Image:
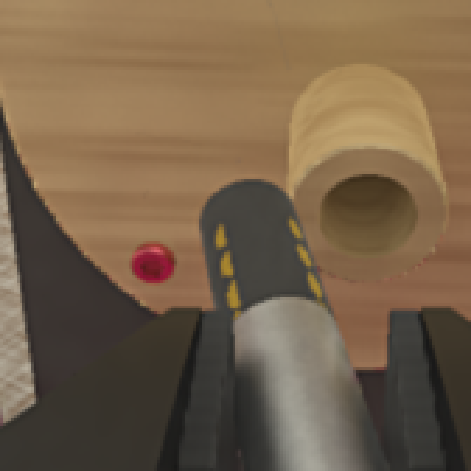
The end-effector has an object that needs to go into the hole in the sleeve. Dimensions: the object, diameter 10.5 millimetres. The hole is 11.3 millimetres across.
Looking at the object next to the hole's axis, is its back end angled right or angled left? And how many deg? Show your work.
Tip at x=247, y=220
30 mm back along its center line: x=299, y=411
If it were straight, that would be at x=225, y=413
The difference has a component of 74.1 px right
At about 12.45 px/mm, that's 74.1 / 12.45 = 6.0 mm
Its back end leans asin(6.0 / 30) = 12° that way, so its tip points left
Answer: right, 12 degrees
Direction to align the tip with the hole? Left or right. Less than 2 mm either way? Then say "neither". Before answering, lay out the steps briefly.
Tip at x=247, y=220, hole at x=367, y=217
Gap along the axis ≈ 5.9 mm
Pushed straight in, it lands at x=250, y=193
Its miss has a component of 117.2 px left
Scale that way ≈ 8.8 px/mm
Offset = 117.2 / 8.8 = 13.3 mm
Answer: right
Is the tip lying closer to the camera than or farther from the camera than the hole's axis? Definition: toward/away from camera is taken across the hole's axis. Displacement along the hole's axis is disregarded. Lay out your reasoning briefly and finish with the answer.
Tip at x=247, y=220, hole at x=367, y=217
Gap along the axis ≈ 5.9 mm
Pushed straight in, it lands at x=250, y=193
Its miss has a component of 23.3 px closer to the camera
Scale that way ≈ 7.61 px/mm
Offset = 23.3 / 7.61 = 3.1 mm
Answer: closer
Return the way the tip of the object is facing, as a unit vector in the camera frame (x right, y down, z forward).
[-0.20, -0.49, 0.85]
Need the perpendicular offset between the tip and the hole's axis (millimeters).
13.7 mm
